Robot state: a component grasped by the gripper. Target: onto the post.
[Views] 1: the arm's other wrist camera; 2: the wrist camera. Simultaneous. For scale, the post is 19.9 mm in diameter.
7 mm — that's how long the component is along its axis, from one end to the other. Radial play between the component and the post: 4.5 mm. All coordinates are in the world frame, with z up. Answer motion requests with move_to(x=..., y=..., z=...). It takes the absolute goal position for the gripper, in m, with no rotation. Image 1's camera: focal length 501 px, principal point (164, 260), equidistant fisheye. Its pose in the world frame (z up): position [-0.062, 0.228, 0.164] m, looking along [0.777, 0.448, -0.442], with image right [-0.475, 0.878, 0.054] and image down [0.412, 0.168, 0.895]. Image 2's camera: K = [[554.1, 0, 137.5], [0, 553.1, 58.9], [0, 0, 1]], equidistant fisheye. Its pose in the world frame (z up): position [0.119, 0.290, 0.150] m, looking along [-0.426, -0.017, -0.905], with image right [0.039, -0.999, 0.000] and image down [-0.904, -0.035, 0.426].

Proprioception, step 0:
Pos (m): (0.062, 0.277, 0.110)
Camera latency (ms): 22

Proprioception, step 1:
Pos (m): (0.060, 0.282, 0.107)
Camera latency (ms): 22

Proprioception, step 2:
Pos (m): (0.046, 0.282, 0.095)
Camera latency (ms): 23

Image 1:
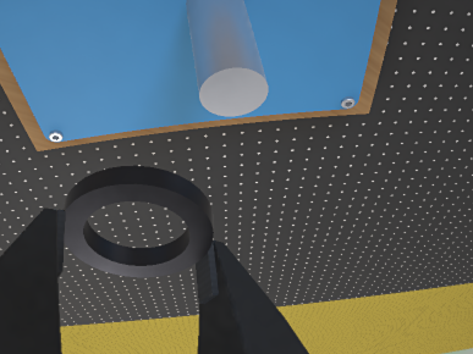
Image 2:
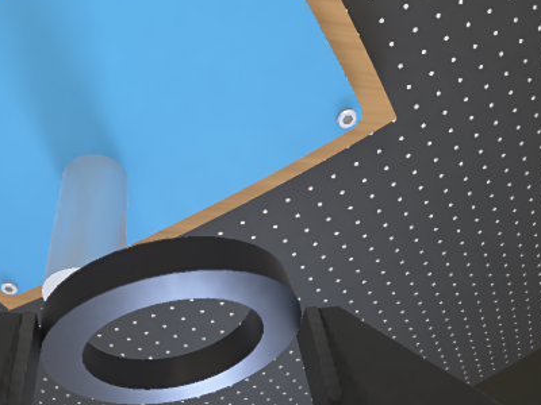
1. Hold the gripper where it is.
move_to(x=0.046, y=0.282, z=0.095)
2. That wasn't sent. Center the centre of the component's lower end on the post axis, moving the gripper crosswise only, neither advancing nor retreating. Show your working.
Now at (0.046, 0.282, 0.095)
Move by (-0.030, 0.017, 0.000)
x: 0.046 - 0.030 = 0.016
y: 0.282 + 0.017 = 0.299
z: 0.095 + 0.000 = 0.095
Answer: move_to(x=0.016, y=0.299, z=0.095)
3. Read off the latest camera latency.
23 ms
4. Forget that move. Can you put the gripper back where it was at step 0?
move_to(x=0.062, y=0.277, z=0.110)
